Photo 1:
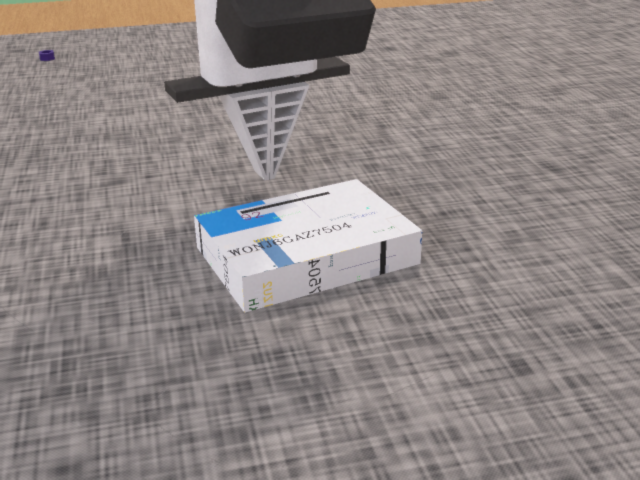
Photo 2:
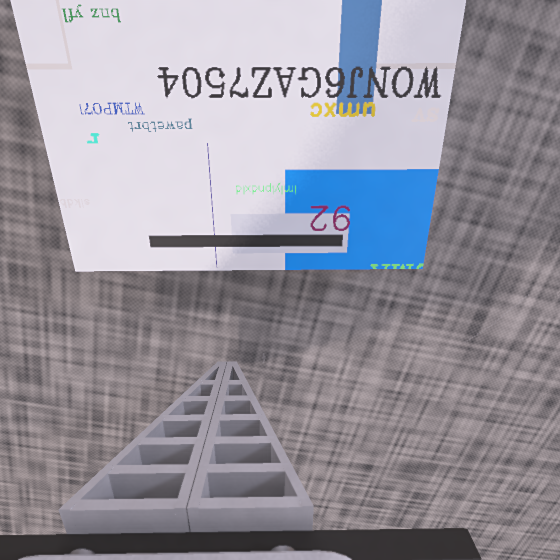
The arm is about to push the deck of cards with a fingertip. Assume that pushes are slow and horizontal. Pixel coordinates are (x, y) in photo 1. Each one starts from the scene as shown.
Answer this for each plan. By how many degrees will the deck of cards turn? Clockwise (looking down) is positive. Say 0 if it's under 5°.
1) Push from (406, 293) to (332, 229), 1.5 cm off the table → -15
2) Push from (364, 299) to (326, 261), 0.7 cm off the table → 0
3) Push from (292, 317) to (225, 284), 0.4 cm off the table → 26
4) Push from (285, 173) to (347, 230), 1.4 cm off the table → 35
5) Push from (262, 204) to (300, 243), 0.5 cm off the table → 0
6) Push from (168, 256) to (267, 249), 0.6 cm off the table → 0
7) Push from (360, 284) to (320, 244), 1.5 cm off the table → 0
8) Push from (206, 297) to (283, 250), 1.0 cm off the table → 0
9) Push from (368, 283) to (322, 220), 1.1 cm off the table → -27
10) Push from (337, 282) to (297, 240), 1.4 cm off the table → 8
